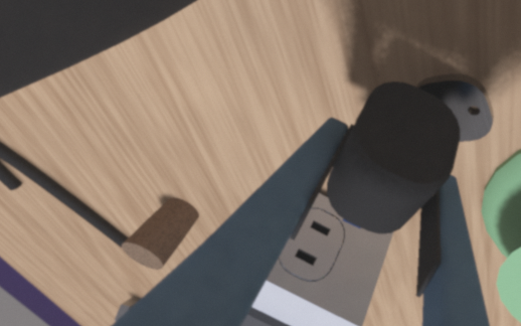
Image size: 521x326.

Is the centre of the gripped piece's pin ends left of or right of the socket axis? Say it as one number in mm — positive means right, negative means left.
4.8

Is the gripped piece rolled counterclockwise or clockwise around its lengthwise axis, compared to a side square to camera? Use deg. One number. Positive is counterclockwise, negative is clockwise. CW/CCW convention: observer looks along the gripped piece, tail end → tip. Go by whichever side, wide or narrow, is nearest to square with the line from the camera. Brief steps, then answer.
Across its tip, its midline runs from (350, 201) to (367, 209)
Square to the camera, that would run from (351, 199) to (366, 210)
So it's rolled about 11° counterclockwise
=> 11

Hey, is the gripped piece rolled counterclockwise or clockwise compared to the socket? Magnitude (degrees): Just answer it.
counterclockwise, 2°

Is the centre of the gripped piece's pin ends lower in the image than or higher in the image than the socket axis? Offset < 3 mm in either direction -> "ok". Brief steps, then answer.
Tip at (359, 205), socket at (313, 242)
Gap along the axis ≈ 44.2 mm
Pushed straight in, it lands at (322, 257)
Its miss has a component of 13.1 px down in the image
Scale that way ≈ 2.58 px/mm
Offset = 13.1 / 2.58 = 5.1 mm
=> lower

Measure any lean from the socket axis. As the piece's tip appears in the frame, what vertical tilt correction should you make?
Tip tilted down

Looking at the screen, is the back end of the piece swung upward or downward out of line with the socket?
downward

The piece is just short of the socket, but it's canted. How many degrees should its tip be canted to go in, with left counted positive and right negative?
+3°

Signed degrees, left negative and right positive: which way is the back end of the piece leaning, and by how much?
-3°
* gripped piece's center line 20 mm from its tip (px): (377, 178)
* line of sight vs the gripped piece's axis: 27°
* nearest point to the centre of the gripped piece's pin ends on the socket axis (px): (347, 188)
